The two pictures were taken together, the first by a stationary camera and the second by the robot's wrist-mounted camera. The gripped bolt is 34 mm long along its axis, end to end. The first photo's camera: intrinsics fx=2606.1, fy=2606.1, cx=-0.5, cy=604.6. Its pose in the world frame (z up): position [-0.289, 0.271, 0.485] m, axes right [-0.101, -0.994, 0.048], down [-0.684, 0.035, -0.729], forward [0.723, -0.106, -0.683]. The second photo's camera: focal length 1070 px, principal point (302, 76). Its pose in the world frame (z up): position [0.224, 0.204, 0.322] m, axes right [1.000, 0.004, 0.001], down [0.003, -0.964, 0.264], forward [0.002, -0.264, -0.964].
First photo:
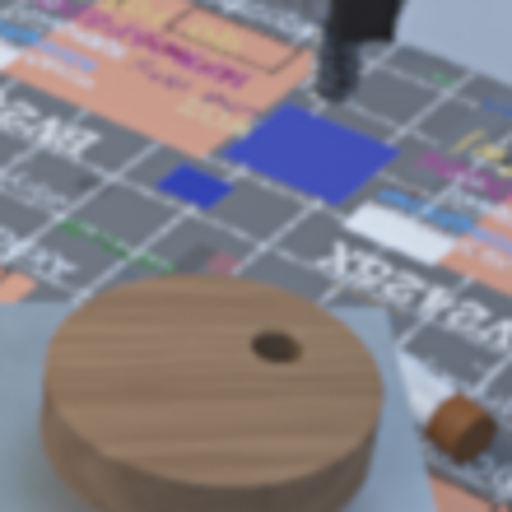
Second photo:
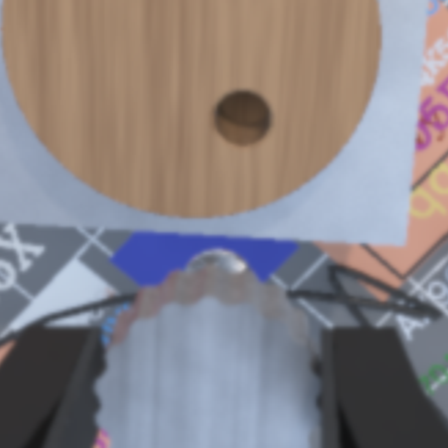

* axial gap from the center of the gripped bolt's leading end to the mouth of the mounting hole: 0.0722 m
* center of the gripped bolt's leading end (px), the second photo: (218, 283)
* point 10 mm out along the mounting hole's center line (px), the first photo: (282, 312)
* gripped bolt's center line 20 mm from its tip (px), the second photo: (213, 346)
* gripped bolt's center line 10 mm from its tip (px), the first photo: (337, 52)
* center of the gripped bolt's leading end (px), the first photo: (332, 92)
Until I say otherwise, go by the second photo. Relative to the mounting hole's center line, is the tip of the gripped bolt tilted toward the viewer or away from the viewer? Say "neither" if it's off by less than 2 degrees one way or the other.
neither
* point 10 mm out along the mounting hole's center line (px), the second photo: (239, 134)
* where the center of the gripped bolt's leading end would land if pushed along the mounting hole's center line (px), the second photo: (242, 135)
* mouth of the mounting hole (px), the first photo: (277, 345)
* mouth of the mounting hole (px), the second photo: (242, 119)
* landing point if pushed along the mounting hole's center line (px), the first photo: (292, 345)
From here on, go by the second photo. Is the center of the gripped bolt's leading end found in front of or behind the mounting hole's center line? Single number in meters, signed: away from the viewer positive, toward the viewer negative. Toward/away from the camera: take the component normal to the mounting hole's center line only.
0.0037
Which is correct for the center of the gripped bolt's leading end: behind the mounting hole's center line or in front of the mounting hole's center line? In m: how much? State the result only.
behind, 0.0037 m
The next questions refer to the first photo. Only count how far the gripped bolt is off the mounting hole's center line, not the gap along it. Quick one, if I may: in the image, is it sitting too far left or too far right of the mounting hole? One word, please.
right
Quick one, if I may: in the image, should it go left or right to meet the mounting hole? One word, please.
left
